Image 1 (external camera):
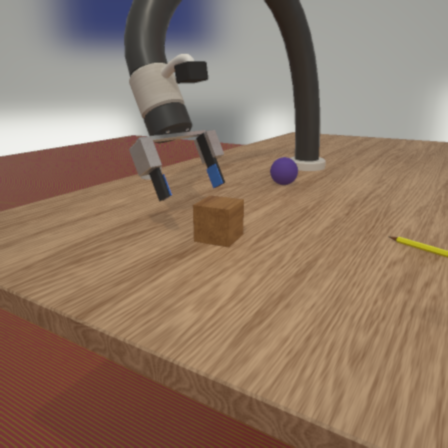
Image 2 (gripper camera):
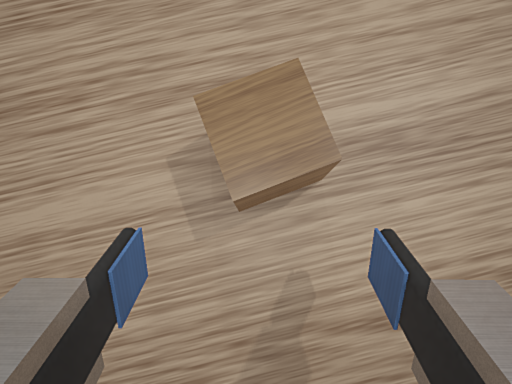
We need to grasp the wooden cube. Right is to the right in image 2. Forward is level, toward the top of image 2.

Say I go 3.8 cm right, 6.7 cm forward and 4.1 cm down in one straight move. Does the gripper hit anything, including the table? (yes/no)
yes
